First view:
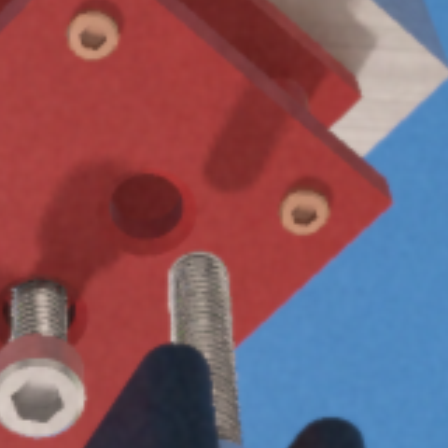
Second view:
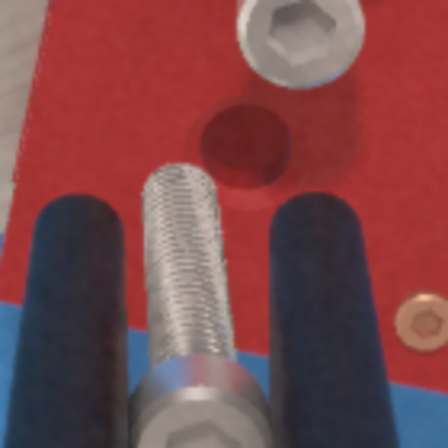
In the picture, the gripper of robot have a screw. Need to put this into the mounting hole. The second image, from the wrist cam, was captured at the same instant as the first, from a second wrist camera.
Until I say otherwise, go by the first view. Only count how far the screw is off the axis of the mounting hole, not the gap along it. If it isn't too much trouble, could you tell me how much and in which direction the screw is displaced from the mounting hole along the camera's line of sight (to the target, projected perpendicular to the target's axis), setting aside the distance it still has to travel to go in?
2.5 mm away from the camera
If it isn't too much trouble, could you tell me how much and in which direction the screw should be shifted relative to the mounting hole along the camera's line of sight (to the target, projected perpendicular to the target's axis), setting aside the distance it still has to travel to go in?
2.5 mm toward the camera
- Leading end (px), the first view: (198, 275)
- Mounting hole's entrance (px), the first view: (147, 212)
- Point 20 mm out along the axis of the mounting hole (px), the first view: (155, 334)
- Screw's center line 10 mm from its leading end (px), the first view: (202, 336)
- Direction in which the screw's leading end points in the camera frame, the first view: [0.00, -0.44, 0.90]
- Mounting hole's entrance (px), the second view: (246, 153)
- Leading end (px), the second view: (179, 195)
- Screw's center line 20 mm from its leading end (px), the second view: (190, 330)
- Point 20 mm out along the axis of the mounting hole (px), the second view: (255, 276)
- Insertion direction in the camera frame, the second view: [0.09, -0.31, 0.95]
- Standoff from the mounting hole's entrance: 7.1 mm
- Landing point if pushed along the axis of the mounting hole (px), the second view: (179, 155)
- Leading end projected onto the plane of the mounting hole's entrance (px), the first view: (194, 234)
